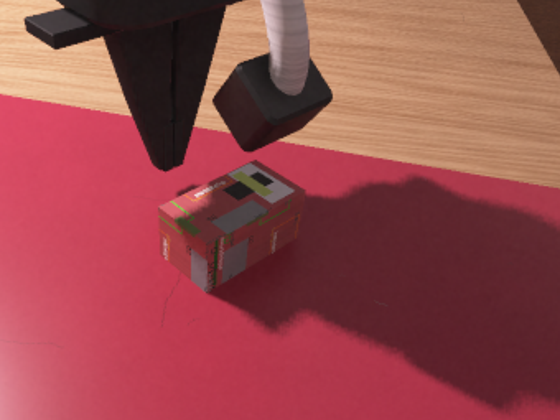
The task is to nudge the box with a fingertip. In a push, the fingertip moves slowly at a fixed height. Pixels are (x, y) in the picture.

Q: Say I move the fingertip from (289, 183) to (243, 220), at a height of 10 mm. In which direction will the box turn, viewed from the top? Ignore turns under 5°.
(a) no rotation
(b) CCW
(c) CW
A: a
